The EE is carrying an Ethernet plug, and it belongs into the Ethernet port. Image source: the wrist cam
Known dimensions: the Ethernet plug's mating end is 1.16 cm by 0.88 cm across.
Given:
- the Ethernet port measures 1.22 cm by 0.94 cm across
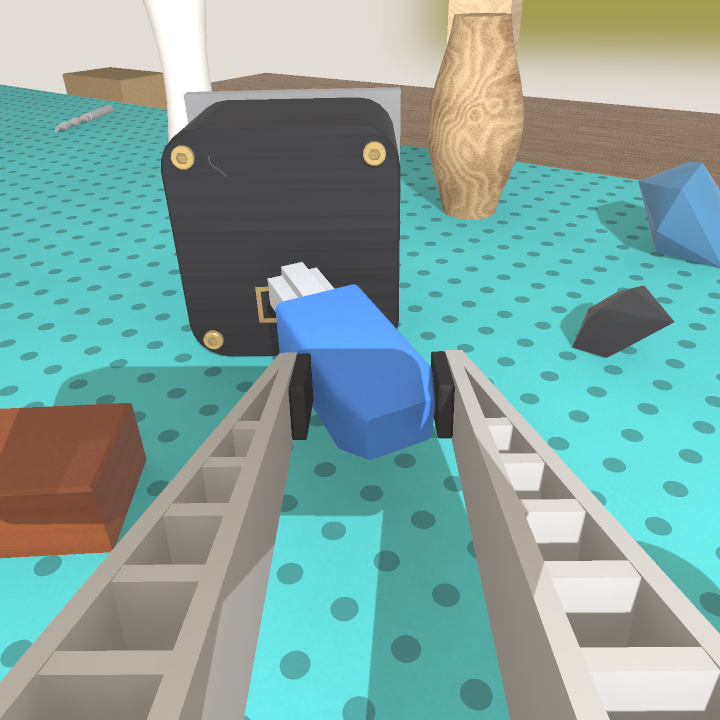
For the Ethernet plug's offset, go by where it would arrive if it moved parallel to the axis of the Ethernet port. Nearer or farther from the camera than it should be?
nearer

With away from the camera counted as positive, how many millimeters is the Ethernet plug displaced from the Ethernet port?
-7.2 mm

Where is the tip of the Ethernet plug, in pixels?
(292, 285)

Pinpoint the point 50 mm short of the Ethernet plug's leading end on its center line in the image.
(397, 425)

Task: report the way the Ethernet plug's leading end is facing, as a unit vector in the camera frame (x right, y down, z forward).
[-0.43, -0.56, 0.71]

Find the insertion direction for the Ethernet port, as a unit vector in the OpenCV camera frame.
[0.01, -0.53, 0.85]

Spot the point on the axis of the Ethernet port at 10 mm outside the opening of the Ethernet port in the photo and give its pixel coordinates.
(283, 324)

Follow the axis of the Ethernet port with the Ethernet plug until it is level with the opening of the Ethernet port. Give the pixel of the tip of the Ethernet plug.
(294, 277)

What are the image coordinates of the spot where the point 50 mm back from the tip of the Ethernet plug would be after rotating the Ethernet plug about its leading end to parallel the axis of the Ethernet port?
(261, 421)
